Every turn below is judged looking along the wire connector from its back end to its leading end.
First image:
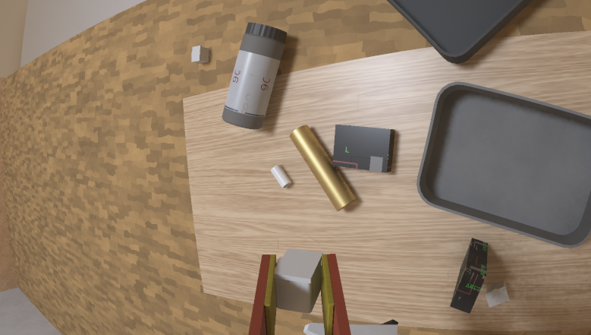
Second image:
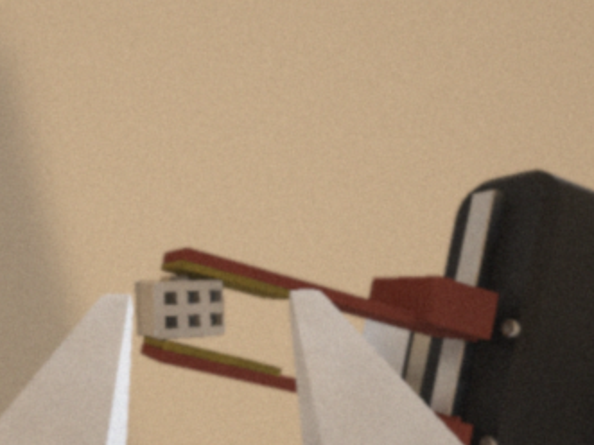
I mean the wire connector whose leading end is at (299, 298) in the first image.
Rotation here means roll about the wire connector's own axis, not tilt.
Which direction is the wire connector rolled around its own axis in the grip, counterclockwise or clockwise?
Clockwise
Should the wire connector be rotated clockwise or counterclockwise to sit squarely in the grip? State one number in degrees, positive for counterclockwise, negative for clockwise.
17
